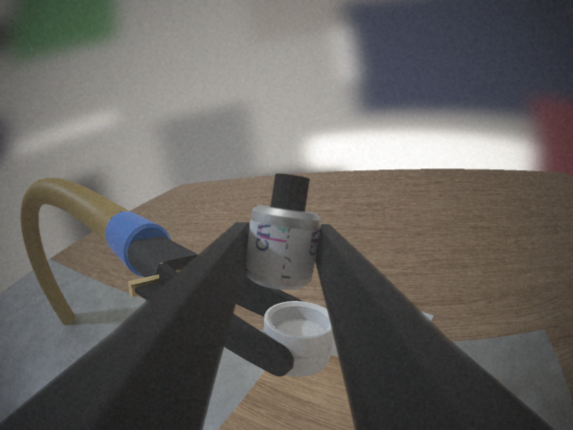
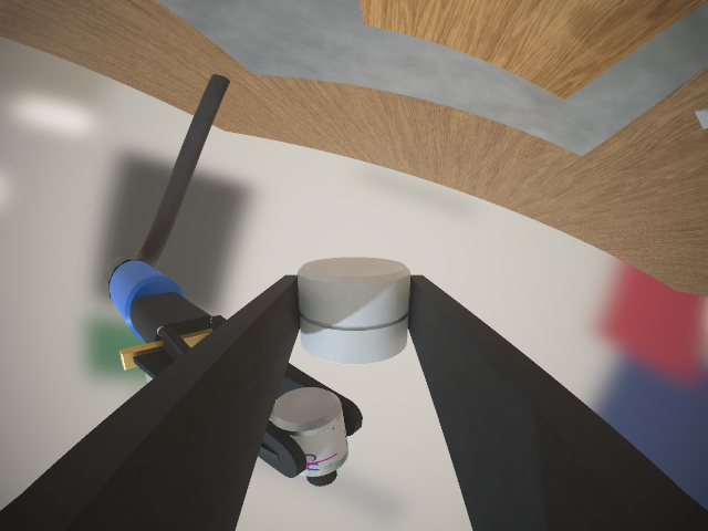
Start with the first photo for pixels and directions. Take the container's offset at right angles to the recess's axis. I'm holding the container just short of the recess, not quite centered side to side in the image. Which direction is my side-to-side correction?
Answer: Rightward.
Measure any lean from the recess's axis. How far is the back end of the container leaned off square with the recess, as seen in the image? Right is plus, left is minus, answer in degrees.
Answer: 4°
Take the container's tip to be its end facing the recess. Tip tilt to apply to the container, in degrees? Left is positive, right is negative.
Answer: -4°
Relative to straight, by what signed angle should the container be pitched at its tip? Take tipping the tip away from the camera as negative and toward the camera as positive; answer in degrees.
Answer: -5°
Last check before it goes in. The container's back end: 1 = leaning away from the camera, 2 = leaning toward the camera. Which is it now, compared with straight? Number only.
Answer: 1
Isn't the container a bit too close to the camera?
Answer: Yes
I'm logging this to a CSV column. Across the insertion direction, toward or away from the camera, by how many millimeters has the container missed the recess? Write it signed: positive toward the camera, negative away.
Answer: 13.3
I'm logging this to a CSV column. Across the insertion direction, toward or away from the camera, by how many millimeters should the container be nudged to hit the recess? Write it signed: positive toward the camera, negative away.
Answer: -13.3
